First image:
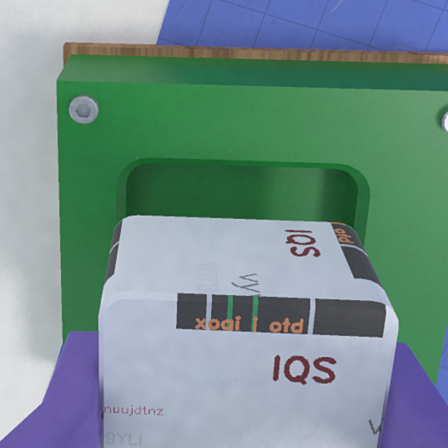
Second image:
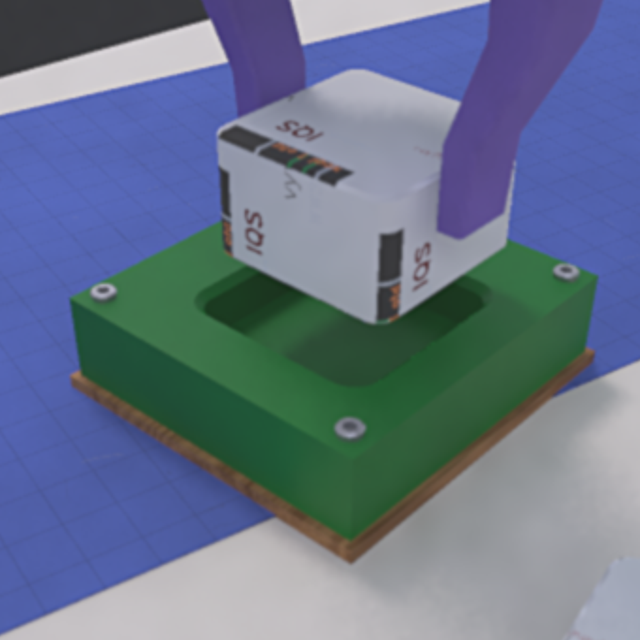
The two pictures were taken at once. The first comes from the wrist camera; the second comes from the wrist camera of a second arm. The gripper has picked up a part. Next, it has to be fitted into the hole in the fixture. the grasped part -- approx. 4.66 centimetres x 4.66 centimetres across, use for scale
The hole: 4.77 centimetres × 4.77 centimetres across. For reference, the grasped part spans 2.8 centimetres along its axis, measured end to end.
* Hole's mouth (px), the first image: (236, 273)
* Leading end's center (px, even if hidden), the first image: (229, 322)
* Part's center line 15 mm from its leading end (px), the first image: (234, 371)
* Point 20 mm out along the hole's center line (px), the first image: (244, 329)
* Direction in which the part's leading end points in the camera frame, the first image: [0.05, -0.33, 0.94]
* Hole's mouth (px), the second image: (344, 297)
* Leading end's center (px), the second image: (365, 246)
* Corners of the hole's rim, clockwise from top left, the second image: (193, 301), (333, 223), (493, 292), (357, 387)
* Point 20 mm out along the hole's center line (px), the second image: (346, 217)
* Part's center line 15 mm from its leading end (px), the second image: (367, 184)
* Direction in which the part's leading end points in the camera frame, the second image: [-0.01, 0.78, 0.62]
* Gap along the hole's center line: 11.8 mm
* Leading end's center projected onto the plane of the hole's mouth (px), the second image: (363, 292)
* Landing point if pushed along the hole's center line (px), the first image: (225, 290)
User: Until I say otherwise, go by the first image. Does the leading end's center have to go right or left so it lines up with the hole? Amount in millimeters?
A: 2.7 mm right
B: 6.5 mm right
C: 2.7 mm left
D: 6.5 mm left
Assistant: A
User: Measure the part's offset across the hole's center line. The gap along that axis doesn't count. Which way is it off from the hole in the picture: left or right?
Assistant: Left
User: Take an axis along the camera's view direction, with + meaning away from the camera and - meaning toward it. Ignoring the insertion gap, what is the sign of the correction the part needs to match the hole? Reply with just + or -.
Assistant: -
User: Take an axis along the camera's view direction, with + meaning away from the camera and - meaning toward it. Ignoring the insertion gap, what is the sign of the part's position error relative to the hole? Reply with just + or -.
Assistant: +
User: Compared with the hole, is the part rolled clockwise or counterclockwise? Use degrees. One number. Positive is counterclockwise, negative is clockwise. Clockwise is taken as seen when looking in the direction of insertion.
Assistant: 0
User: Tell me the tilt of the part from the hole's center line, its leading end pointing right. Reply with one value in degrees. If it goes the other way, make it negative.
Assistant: 0
